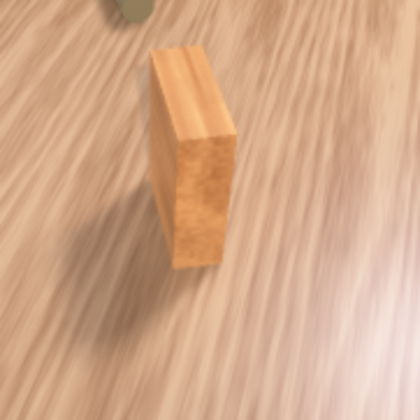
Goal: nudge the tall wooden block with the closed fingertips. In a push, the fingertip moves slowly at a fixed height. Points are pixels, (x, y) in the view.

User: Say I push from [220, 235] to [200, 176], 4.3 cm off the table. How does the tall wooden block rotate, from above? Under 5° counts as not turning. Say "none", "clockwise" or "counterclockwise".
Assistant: none
